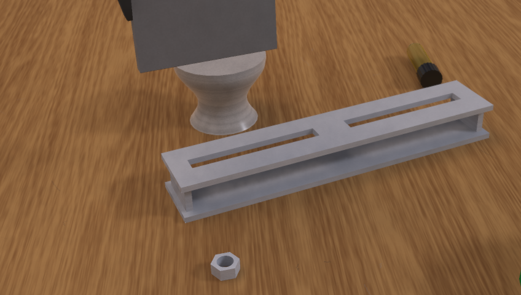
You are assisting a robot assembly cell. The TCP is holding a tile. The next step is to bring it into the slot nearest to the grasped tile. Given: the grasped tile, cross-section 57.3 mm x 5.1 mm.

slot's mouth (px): [254, 147]
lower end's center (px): [208, 58]
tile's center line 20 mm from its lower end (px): [204, 10]
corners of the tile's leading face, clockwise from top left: [137, 69], [272, 45], [277, 48], [140, 73]
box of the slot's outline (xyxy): [187, 128, 319, 168]
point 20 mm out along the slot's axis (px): [252, 106]
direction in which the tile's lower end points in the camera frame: [0.05, 0.89, 0.46]
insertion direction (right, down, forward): [0.04, 0.85, 0.53]
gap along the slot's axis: 43 mm
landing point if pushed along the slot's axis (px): [216, 148]
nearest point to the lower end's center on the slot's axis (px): [250, 57]
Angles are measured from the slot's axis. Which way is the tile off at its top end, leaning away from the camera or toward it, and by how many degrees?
Away from the camera, 5°
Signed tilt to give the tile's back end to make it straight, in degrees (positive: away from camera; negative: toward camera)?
-5°
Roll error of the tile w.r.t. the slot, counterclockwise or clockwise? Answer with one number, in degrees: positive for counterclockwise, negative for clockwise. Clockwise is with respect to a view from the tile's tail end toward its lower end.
-2
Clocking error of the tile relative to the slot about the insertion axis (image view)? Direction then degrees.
CW 2 deg
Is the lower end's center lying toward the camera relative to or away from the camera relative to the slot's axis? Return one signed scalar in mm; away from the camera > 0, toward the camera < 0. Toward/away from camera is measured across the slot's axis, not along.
1
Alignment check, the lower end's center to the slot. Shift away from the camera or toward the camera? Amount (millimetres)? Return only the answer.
toward, 1 mm
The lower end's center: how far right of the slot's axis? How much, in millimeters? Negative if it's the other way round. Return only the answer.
-17
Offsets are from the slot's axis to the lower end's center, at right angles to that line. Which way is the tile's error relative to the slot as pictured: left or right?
Left
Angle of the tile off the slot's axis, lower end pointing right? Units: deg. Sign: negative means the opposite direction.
0
